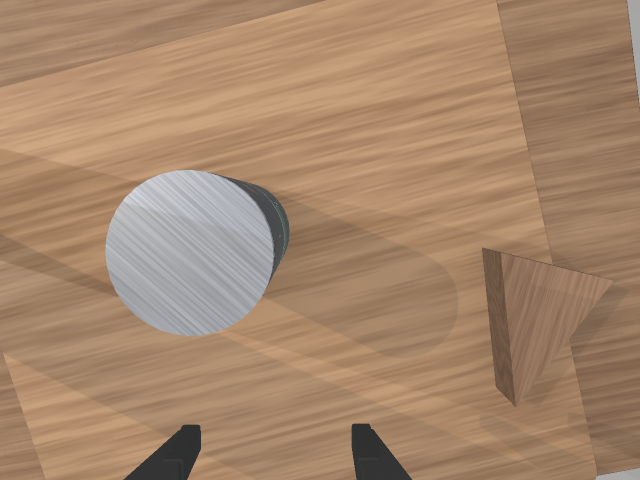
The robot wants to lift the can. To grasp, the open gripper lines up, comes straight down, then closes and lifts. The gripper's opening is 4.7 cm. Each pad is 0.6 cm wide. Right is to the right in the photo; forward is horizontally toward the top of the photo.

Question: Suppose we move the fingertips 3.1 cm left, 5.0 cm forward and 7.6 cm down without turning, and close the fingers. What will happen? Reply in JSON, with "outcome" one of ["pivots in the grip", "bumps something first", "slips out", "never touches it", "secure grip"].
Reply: {"outcome": "bumps something first"}

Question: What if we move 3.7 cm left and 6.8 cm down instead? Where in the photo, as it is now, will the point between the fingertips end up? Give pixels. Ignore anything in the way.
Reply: [209, 359]

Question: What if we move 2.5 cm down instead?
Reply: [282, 400]

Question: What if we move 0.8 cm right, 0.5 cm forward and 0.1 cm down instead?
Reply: [301, 417]

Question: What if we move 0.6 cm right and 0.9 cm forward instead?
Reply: [294, 407]

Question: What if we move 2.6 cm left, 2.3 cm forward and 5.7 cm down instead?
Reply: [226, 316]

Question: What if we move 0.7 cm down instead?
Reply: [278, 424]
